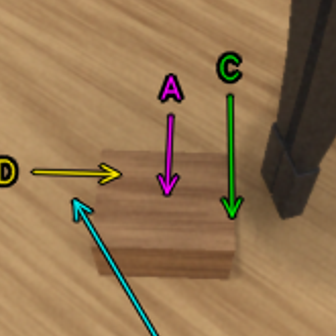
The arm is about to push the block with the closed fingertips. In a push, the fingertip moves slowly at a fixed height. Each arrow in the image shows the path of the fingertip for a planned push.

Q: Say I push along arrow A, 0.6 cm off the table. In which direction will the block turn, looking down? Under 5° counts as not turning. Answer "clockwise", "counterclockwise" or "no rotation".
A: no rotation
